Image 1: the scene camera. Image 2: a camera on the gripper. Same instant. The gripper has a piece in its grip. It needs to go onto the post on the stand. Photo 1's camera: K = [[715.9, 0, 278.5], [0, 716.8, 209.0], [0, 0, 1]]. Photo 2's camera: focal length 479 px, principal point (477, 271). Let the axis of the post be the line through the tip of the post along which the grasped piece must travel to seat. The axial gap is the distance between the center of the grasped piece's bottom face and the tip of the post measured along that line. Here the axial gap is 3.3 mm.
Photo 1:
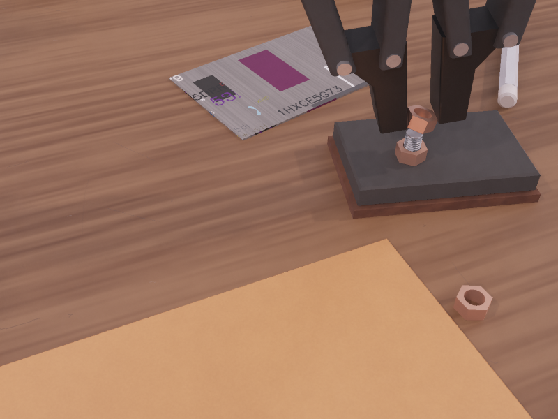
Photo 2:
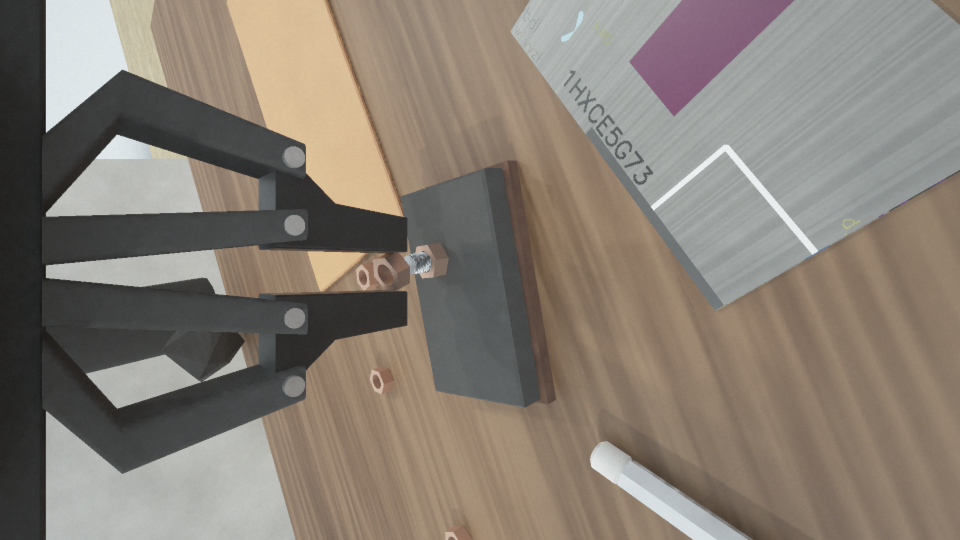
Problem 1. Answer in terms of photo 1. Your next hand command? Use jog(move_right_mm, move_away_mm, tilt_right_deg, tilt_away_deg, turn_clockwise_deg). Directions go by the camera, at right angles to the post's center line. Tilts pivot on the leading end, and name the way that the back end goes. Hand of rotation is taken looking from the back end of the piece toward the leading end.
jog(-0.4, 0.4, -11, -9, 0)

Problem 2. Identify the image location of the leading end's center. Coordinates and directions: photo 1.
(417, 125)

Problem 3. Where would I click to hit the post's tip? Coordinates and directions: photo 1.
(414, 132)

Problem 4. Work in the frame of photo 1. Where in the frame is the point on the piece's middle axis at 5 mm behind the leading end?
(422, 113)

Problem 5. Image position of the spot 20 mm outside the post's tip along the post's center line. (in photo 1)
(424, 83)

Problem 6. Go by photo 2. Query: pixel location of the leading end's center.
(398, 267)

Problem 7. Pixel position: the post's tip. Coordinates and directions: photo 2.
(409, 264)

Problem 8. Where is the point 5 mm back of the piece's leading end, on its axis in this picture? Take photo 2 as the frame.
(385, 274)

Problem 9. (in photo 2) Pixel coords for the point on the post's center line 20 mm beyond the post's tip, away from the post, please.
(346, 277)

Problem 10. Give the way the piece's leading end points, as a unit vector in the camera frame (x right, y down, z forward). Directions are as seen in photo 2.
[0.62, -0.40, 0.68]

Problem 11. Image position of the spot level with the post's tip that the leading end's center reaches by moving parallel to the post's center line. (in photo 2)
(408, 265)

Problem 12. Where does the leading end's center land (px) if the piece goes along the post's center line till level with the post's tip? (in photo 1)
(415, 133)

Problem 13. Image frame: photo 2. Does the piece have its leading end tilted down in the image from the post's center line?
no

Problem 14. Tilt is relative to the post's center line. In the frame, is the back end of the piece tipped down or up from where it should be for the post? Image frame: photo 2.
down
